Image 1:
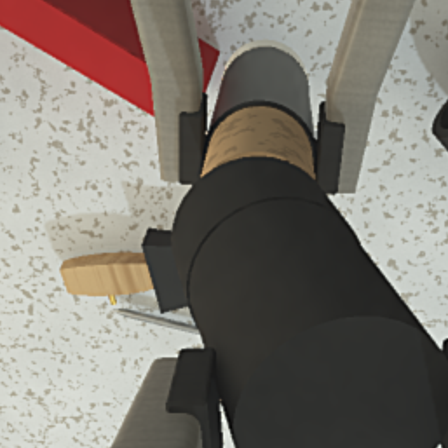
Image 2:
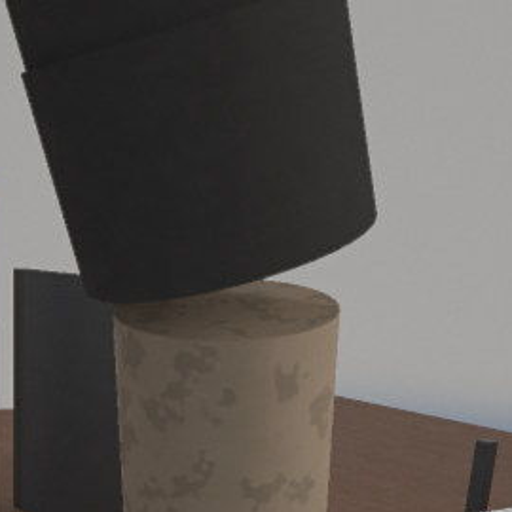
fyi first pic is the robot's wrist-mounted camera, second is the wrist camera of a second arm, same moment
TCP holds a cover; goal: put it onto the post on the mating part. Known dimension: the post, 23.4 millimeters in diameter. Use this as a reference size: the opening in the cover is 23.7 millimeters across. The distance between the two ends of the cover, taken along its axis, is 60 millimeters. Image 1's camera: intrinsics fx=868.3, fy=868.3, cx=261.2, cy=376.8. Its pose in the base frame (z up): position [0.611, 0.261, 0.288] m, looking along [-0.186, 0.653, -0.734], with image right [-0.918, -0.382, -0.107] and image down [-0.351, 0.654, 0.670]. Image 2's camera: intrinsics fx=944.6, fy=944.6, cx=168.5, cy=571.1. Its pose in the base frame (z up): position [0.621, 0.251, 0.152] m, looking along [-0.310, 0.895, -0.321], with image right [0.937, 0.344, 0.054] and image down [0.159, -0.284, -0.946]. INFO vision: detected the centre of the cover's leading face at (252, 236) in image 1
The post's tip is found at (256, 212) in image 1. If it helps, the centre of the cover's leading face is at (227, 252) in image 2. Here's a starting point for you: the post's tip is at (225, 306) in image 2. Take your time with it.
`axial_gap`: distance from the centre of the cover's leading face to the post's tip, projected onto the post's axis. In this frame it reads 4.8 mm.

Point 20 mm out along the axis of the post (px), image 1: (253, 253)
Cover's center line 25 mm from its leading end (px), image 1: (283, 295)
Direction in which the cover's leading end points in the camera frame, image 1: [-0.21, -0.52, 0.83]
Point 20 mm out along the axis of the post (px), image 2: (226, 89)
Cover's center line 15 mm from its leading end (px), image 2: (193, 94)
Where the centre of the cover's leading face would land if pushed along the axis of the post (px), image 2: (227, 299)
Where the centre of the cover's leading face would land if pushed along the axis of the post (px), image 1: (253, 226)

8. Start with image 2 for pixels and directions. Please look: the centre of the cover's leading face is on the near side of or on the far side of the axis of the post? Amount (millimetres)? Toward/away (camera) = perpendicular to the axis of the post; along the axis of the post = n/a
3 mm to the far side

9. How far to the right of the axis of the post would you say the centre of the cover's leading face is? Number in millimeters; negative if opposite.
0

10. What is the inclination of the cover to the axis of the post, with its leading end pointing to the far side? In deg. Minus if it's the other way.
0

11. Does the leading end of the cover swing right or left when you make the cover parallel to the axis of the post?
Left

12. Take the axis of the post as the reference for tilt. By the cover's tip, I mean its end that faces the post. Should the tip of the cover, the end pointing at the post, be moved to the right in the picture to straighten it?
No

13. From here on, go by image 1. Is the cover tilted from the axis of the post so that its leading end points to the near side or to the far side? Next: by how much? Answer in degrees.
1° to the near side

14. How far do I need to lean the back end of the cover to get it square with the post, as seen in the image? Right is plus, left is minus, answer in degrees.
-13°

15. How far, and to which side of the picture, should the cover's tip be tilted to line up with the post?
13° to the right
